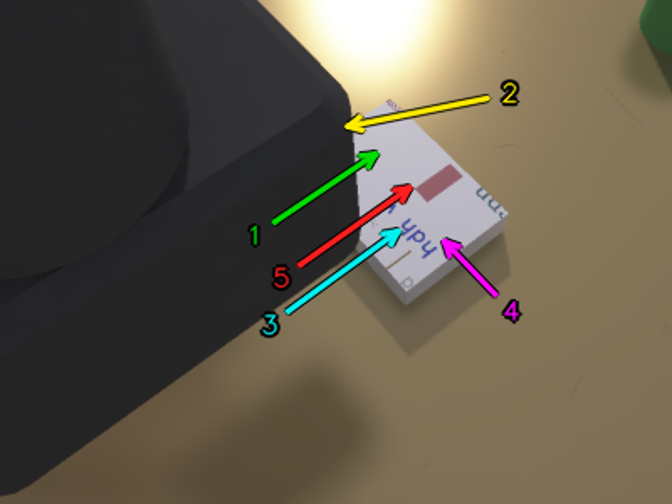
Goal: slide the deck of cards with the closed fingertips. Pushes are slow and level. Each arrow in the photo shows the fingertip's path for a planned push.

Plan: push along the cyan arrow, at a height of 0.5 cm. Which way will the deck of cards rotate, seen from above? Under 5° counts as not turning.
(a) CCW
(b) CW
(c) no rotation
a
